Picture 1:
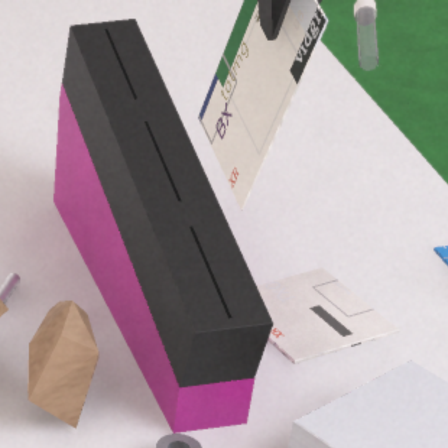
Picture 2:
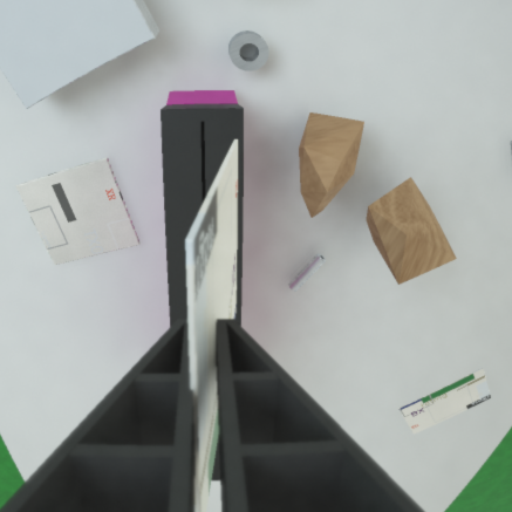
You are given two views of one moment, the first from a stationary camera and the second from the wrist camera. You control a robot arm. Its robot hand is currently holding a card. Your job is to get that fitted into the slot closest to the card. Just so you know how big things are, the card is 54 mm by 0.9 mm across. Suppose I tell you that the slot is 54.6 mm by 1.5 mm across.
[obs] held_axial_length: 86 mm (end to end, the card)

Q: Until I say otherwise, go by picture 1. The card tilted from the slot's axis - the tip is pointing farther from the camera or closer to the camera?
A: Closer
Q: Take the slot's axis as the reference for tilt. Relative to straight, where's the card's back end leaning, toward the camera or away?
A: It's leaning away from the camera.
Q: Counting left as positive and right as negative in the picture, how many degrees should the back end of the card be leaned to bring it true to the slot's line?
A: 6°
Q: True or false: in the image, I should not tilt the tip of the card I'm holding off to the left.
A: True
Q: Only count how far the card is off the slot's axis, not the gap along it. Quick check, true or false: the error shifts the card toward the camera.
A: True
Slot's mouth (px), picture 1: (210, 271)
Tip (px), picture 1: (219, 162)
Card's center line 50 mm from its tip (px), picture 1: (263, 58)
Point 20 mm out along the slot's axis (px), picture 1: (219, 237)
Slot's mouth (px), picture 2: (203, 185)
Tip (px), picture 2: (235, 230)
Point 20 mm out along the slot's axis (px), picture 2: (203, 197)
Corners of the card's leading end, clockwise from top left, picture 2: (234, 144), (237, 144), (236, 307), (233, 307)
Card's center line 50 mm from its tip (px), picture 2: (219, 308)
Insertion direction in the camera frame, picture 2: [-0.01, -0.45, 0.89]
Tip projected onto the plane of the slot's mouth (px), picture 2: (225, 183)
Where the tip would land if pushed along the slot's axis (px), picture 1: (189, 274)
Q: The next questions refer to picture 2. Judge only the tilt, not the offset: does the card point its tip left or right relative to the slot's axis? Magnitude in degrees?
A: Right, 7°
